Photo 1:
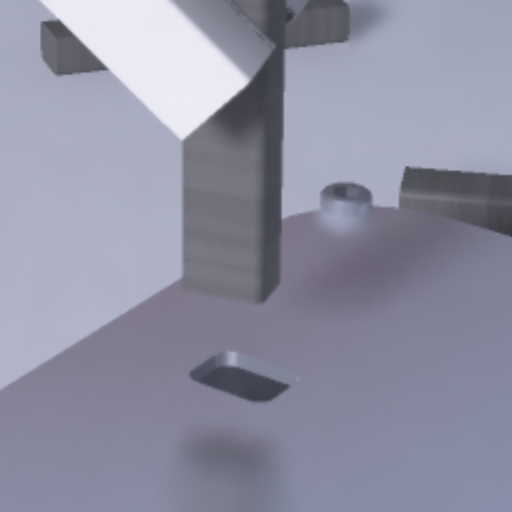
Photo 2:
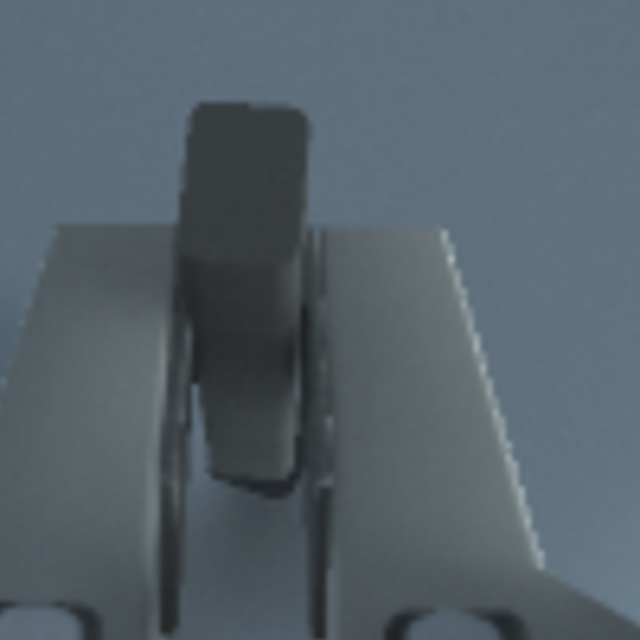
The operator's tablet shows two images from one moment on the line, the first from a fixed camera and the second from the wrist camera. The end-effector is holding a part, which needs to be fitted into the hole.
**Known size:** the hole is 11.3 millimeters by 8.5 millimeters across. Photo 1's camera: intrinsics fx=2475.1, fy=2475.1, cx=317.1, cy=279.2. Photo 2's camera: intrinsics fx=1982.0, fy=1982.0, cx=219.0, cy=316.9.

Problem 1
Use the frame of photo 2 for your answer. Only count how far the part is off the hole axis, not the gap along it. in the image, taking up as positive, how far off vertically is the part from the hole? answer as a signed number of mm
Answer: -2 mm
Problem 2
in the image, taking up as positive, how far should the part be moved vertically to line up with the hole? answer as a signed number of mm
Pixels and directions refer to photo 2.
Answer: +2 mm
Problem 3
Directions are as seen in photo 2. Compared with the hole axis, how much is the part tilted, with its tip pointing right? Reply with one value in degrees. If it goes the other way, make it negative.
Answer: 0
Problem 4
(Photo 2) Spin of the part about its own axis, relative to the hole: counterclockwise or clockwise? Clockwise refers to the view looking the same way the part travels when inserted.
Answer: Counterclockwise
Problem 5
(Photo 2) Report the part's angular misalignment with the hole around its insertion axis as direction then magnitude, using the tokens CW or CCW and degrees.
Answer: CCW 14
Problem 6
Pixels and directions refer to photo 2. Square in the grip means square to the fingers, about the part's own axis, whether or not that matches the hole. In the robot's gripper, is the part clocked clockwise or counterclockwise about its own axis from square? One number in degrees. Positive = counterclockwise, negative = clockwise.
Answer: -4
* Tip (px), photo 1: (231, 285)
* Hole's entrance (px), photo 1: (243, 376)
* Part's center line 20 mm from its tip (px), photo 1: (233, 122)
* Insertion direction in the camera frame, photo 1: [-0.03, 0.89, 0.45]
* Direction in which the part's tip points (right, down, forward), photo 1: [-0.03, 0.89, 0.46]
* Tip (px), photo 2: (254, 420)
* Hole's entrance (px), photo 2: (265, 431)
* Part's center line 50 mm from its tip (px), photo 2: (244, 207)
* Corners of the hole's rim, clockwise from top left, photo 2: (242, 359), (331, 388), (290, 505), (200, 475)
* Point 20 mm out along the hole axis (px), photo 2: (262, 368)
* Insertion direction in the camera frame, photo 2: [0.04, 0.31, 0.95]
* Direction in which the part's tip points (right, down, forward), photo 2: [0.03, 0.30, 0.95]
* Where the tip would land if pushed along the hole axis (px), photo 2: (257, 452)
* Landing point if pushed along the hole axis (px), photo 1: (229, 370)
